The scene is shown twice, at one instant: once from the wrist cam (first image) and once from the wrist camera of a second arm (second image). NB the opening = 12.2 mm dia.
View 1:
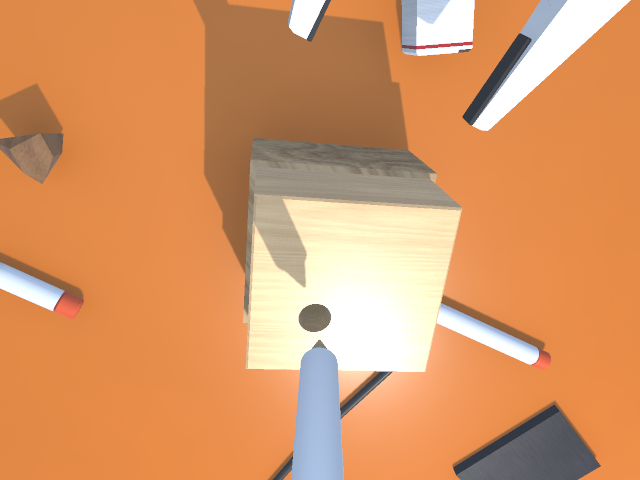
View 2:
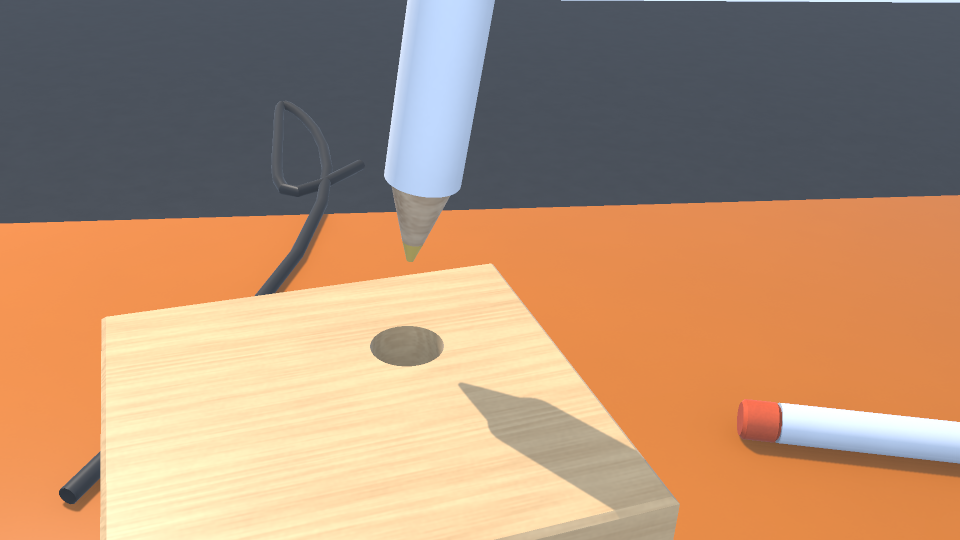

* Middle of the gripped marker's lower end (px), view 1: (319, 341)
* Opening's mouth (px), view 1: (314, 318)
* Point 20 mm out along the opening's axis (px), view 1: (320, 350)
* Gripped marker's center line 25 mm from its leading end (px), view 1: (318, 384)
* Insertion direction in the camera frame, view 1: [-0.10, -0.39, 0.92]
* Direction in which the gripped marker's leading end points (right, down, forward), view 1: [0.01, -0.30, 0.95]
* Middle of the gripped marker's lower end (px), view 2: (410, 260)
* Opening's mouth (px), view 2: (407, 345)
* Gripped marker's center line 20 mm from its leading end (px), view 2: (428, 142)
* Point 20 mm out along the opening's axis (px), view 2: (406, 237)
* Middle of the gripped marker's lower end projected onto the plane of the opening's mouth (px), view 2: (410, 350)
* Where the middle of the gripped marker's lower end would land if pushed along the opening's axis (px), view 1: (315, 314)

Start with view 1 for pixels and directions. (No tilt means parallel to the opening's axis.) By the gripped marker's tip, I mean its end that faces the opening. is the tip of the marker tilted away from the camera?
yes

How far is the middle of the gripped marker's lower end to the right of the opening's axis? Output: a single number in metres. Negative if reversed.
0.0003

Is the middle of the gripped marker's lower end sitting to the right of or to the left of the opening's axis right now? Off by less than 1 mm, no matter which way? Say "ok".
ok

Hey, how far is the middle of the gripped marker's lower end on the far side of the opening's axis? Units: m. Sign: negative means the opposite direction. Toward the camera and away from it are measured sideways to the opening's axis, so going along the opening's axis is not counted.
-0.0014

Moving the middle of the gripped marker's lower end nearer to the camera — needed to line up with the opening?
No

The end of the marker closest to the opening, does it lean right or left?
It leans right.
